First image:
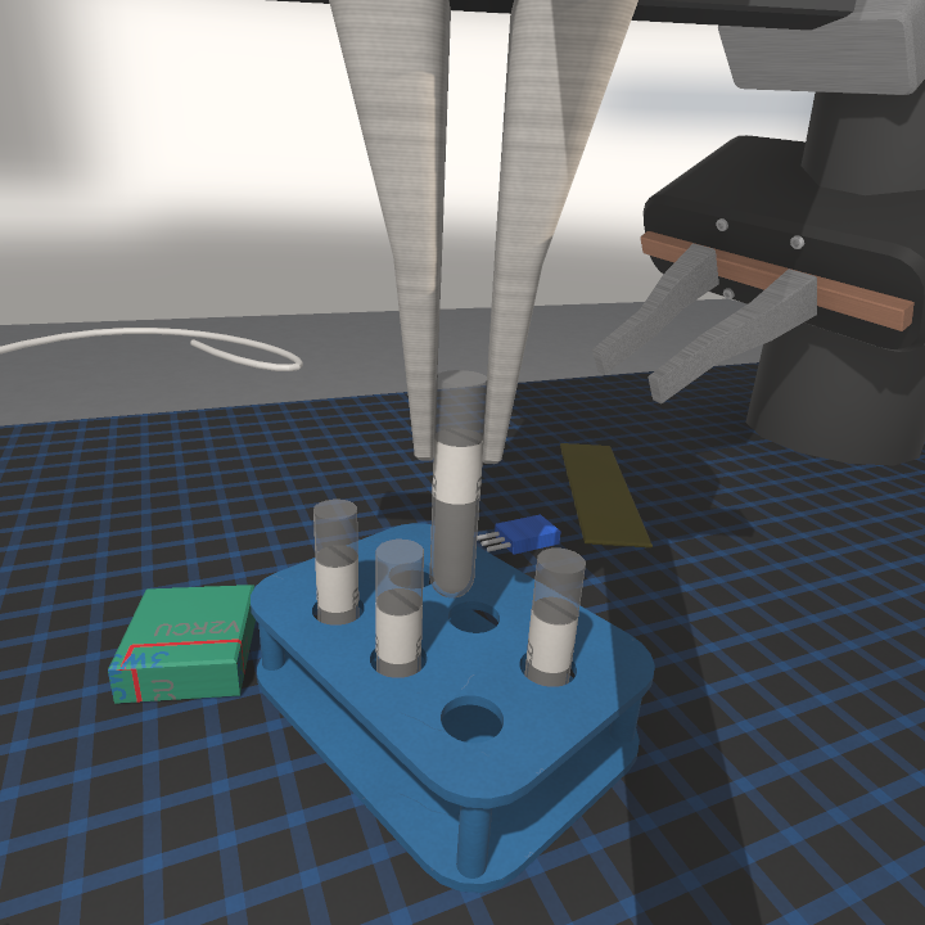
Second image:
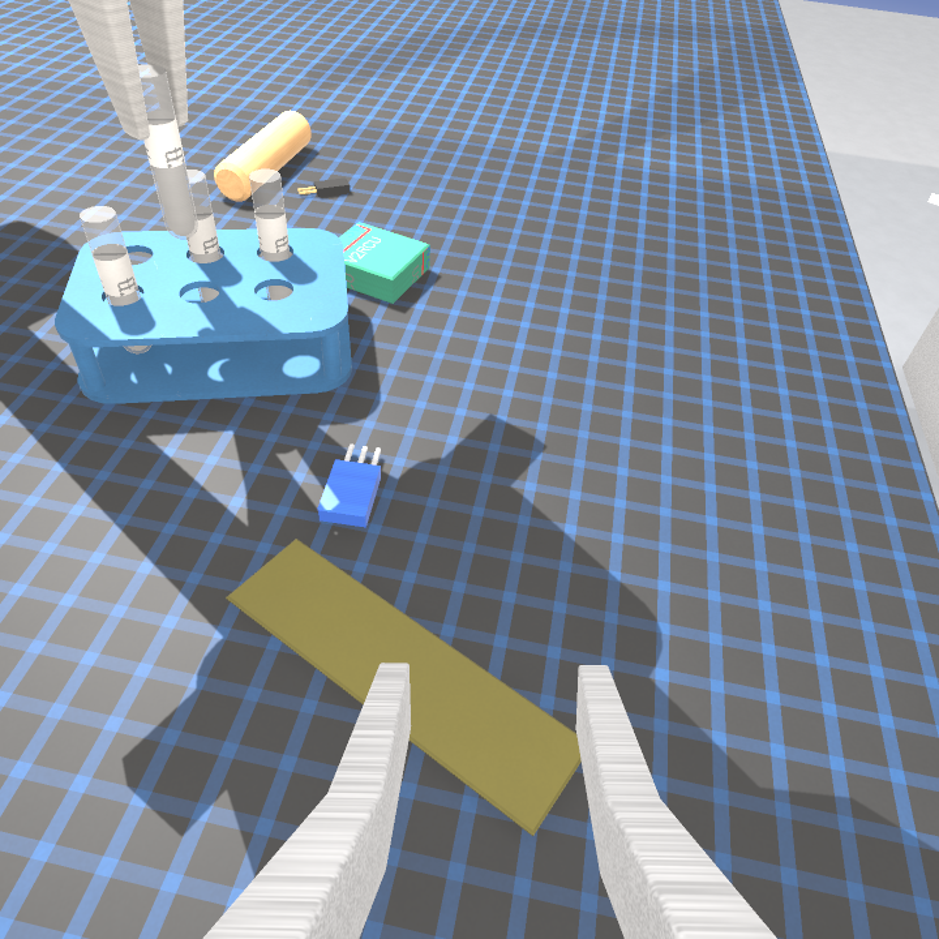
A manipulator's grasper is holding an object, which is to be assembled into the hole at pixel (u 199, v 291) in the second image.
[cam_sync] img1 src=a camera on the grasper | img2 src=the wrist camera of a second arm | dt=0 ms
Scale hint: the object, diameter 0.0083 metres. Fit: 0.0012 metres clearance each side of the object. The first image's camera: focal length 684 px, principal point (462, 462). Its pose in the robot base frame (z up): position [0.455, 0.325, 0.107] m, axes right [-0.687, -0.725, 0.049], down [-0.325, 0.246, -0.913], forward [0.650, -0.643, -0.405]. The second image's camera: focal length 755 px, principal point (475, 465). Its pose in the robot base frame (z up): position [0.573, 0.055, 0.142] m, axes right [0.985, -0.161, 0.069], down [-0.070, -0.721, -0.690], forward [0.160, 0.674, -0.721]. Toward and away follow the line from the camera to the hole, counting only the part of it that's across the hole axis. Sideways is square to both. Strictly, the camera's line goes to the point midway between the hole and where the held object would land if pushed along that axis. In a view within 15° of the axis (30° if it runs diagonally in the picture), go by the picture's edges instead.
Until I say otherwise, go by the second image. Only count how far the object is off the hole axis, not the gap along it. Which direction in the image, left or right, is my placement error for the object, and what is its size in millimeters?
Left, 1 mm
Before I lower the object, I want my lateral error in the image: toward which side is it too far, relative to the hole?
The left.
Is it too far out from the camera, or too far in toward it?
Too far out from the camera, 10 mm.
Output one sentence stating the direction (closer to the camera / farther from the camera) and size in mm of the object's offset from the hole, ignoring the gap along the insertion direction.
The object is 10 mm farther from the camera.
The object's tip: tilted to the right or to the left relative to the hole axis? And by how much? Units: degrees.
0°
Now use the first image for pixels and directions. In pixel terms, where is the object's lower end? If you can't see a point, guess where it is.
(451, 593)
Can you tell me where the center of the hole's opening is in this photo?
(474, 616)
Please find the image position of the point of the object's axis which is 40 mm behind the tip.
(461, 390)
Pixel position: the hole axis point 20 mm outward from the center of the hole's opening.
(479, 532)
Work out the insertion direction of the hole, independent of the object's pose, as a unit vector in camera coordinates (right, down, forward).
[-0.05, 0.91, 0.40]
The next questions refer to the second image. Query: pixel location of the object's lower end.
(184, 237)
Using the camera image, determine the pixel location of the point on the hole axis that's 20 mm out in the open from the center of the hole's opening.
(184, 224)
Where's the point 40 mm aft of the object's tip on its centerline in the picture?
(148, 80)
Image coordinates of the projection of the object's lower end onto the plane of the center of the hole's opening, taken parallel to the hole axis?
(193, 273)
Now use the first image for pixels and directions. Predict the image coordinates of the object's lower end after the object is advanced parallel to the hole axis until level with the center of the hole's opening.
(448, 641)
